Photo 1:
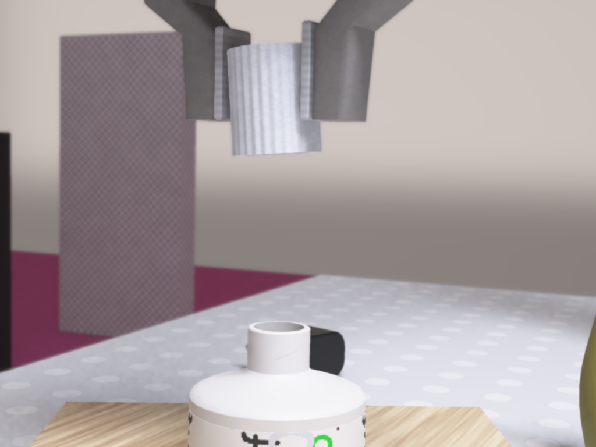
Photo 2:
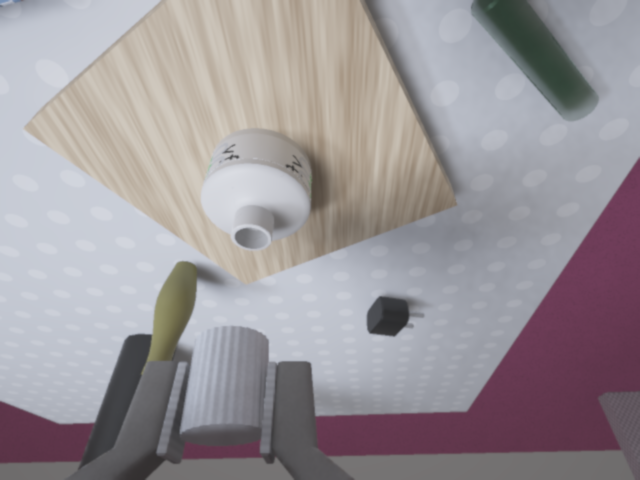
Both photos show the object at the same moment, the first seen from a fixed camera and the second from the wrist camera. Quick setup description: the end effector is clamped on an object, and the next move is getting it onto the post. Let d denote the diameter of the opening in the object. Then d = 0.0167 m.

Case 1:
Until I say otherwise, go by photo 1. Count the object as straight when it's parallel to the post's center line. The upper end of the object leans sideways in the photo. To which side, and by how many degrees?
Left, 4°
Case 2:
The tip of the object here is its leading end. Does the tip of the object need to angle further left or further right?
Further left
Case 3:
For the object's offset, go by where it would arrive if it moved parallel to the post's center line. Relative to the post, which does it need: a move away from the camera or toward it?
away
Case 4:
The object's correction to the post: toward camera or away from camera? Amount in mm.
Away from camera, 2 mm.
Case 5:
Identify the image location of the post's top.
[279, 326]
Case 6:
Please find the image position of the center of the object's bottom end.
[277, 154]
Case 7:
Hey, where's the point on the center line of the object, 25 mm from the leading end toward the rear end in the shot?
[272, 54]
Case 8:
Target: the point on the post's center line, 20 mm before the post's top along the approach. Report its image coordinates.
[280, 250]
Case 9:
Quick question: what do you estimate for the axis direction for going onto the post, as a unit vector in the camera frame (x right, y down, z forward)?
[-0.02, 1.00, 0.08]
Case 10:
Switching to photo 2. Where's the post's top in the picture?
[251, 238]
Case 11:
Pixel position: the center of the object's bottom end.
[232, 343]
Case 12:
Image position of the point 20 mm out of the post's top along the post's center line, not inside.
[244, 281]
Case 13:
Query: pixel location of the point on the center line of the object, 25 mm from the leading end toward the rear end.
[224, 430]
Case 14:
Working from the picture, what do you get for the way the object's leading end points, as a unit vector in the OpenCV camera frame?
[-0.07, -0.75, 0.66]
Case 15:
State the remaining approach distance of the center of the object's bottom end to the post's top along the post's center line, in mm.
45 mm
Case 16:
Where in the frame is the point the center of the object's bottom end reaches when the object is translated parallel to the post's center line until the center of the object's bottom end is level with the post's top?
[250, 234]
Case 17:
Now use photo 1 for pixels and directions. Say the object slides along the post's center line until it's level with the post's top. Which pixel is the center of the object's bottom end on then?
[273, 328]
